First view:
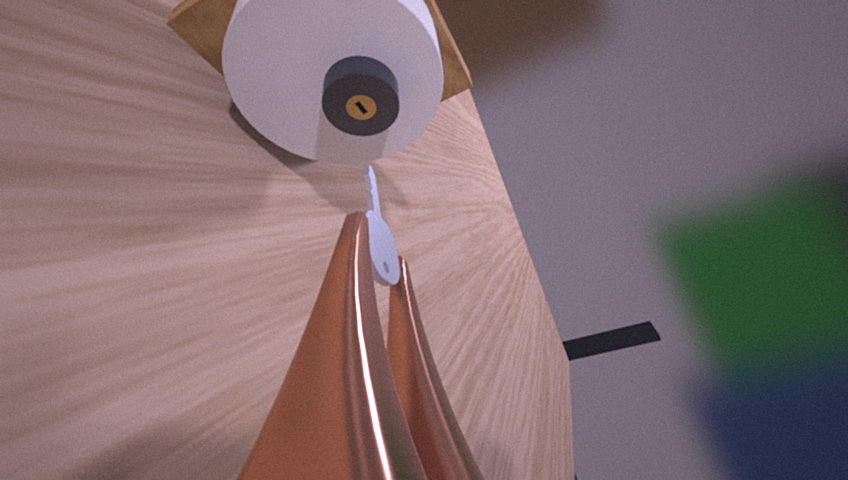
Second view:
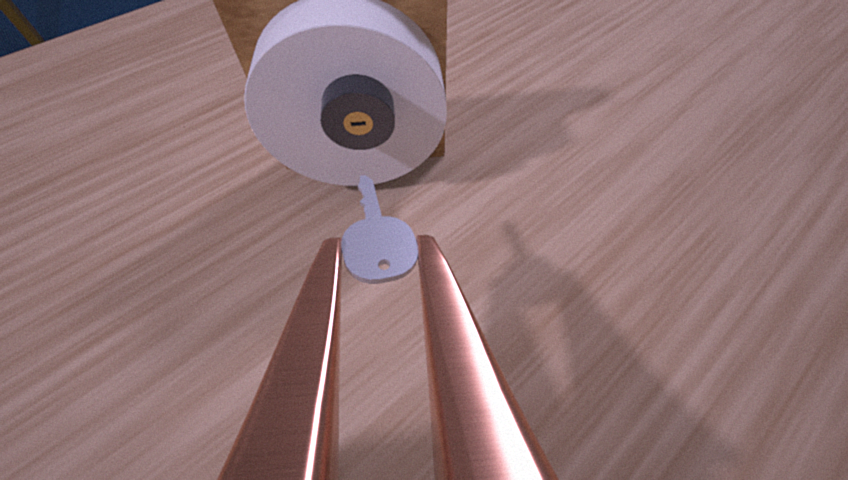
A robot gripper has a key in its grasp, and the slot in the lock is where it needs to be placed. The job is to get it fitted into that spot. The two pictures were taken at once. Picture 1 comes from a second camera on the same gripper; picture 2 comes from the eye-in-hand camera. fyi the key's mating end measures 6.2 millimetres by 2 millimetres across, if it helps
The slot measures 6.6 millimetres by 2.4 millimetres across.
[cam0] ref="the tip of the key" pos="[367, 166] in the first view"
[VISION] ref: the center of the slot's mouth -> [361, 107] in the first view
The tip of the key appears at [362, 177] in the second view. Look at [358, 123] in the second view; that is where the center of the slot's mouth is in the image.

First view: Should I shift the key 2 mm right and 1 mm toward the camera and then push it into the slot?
No. That move goes the wrong way. Swing the key's rear end 6° left and 8° toward the camera, pivoting on its tip. Twist it 6° counterclockwise, as seen from its rear end. Move the key 2 mm left and 1 mm toward the camera. Then push it straight in.
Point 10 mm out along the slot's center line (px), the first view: [361, 124]
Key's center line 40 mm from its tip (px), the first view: [381, 267]
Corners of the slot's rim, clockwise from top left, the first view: [354, 103], [359, 100], [368, 112], [363, 114]
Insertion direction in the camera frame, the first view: [-0.09, -0.81, 0.57]
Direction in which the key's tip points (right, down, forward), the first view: [-0.18, -0.88, 0.44]
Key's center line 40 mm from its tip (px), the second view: [384, 265]
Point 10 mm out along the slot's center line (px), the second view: [358, 139]
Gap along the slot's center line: 32 mm
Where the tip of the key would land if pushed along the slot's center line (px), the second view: [362, 120]
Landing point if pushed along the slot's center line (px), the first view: [367, 109]
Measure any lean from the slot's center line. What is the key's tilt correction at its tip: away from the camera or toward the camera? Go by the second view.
The tip needs 2° toward the camera.
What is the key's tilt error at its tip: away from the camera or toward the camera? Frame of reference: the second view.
The tip is off by 2° away from the camera.
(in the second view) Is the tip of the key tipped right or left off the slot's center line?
Left
